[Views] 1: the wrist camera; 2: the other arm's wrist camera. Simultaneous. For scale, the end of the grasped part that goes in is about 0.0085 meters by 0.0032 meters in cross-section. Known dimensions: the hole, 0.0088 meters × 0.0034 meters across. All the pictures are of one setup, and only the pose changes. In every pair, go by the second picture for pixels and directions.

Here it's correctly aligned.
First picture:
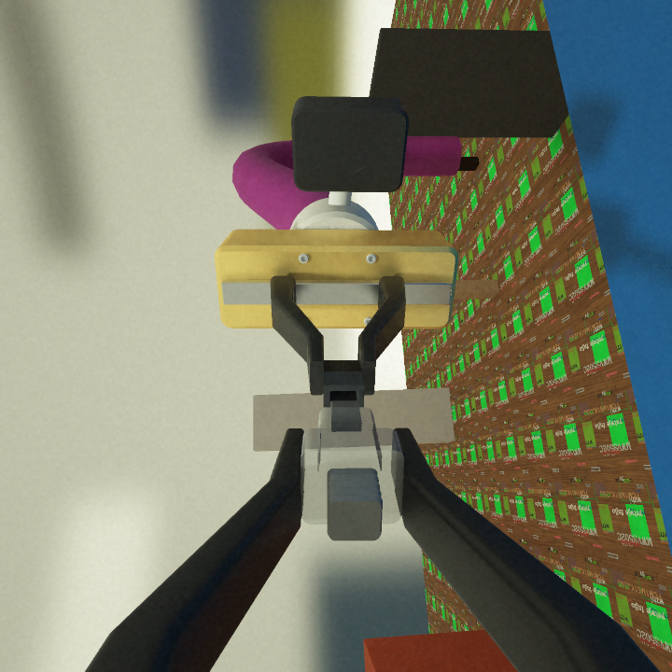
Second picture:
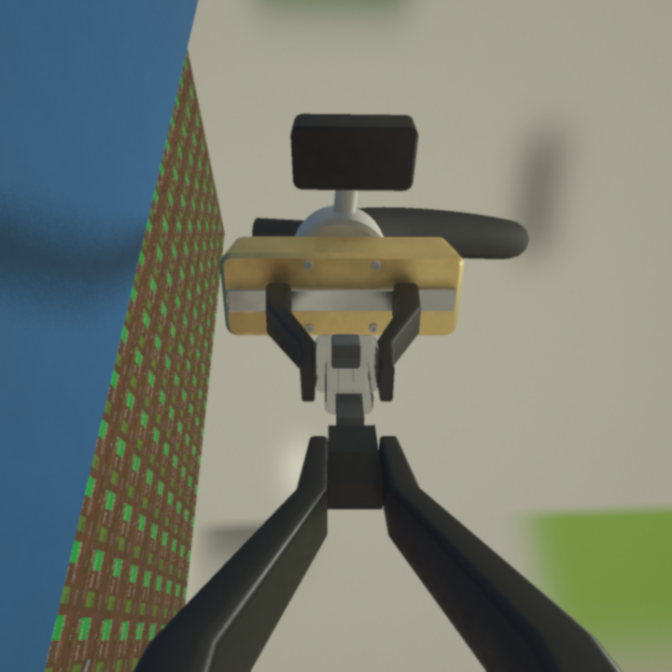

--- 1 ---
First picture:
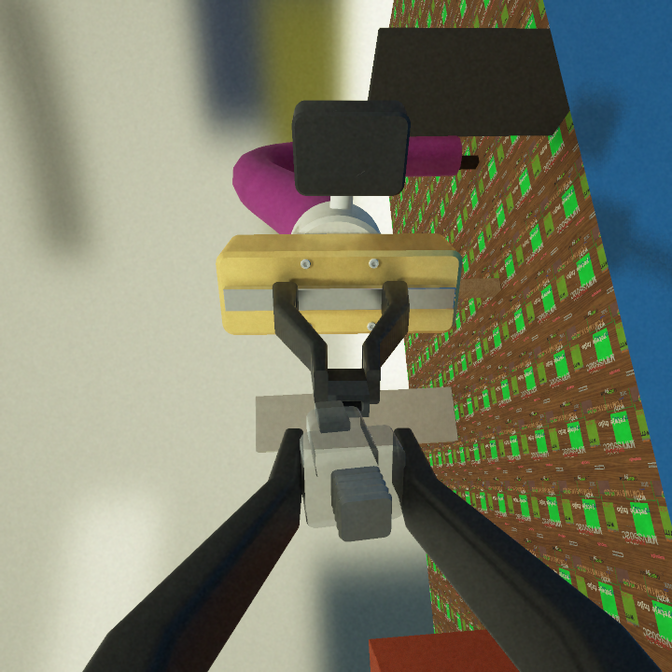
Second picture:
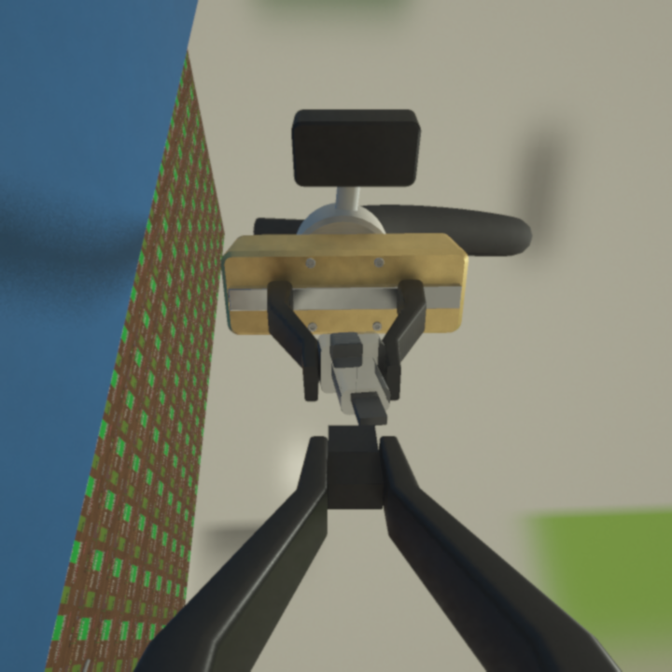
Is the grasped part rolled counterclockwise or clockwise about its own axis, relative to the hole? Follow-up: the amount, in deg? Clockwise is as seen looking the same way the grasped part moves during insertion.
Counterclockwise, 1 degree

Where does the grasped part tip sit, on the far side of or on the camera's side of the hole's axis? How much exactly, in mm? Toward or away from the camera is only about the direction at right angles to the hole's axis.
Camera's side, 1 mm

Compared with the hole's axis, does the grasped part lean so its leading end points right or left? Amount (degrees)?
Right, 8 degrees
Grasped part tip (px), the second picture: (373,421)
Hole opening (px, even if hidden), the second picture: (351,436)
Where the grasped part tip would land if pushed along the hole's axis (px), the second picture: (374,429)
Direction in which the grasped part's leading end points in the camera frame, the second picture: [0.15, 0.40, -0.90]

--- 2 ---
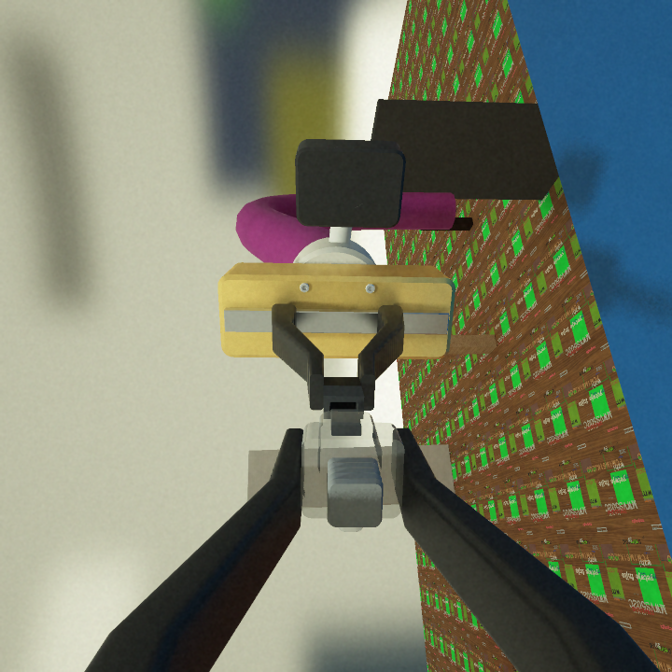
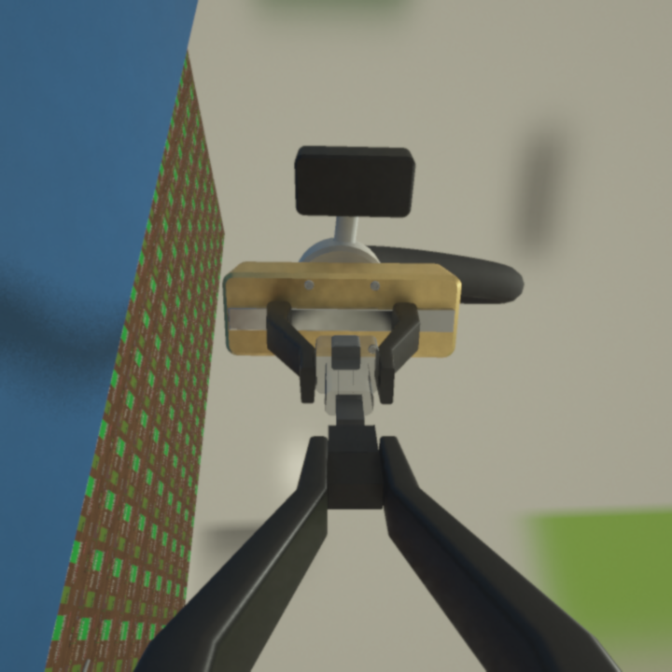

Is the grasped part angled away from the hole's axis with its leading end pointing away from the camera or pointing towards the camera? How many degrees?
0 degrees

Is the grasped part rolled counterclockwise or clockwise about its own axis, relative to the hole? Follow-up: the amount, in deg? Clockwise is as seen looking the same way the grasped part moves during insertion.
0 degrees

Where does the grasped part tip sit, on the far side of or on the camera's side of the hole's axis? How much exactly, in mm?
0 mm

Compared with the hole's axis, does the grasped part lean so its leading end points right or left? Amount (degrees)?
0 degrees
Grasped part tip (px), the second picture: (350,423)
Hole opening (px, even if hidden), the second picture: (351,436)
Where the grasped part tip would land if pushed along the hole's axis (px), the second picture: (351,436)
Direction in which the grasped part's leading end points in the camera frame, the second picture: [0.01, 0.41, -0.91]
